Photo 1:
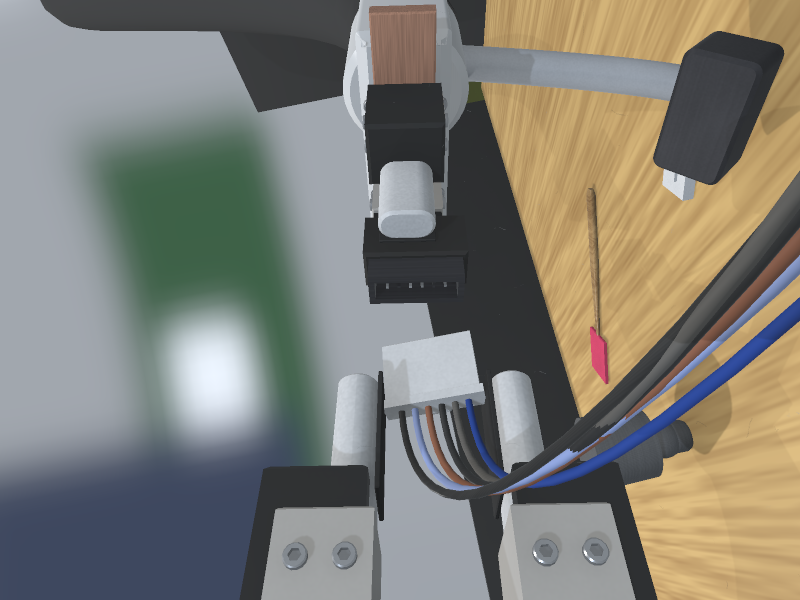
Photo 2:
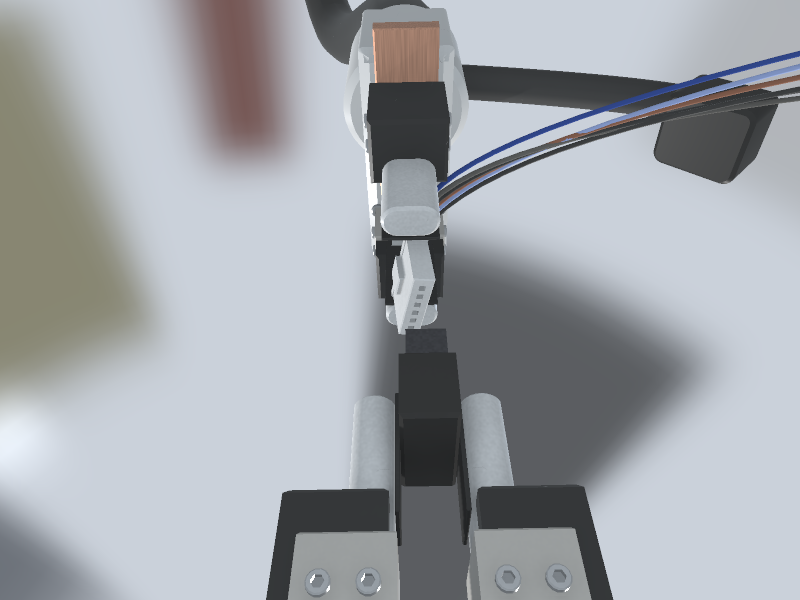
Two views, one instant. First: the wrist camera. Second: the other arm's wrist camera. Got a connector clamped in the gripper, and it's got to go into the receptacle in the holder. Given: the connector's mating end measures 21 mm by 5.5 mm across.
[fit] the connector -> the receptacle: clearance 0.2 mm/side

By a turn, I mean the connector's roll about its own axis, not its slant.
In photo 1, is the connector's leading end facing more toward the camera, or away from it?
away
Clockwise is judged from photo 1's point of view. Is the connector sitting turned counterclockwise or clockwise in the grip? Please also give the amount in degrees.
10.8° counterclockwise
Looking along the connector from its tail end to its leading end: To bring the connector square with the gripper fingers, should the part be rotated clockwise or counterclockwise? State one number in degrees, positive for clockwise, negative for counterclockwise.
10.8
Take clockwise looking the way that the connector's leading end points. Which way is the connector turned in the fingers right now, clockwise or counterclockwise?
counterclockwise
